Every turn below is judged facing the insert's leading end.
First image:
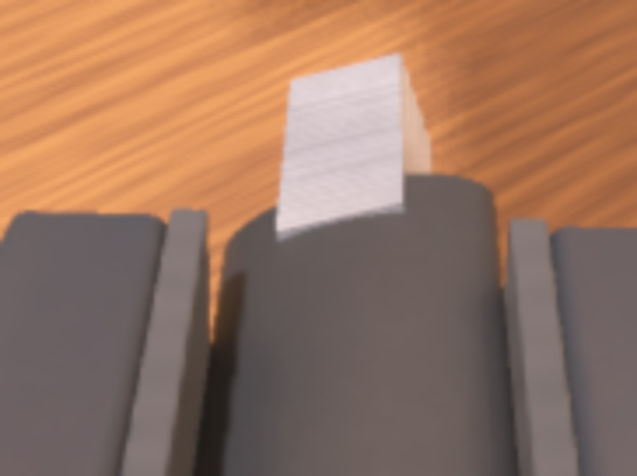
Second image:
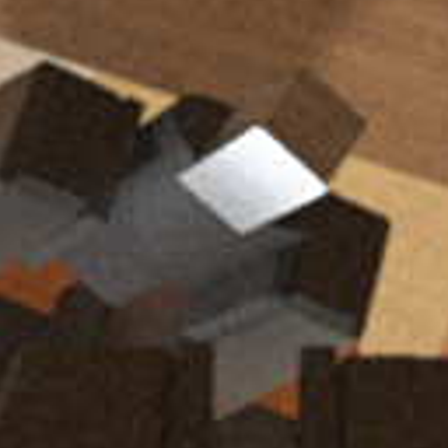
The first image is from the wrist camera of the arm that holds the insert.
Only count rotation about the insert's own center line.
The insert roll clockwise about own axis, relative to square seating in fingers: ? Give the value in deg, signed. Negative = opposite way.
18
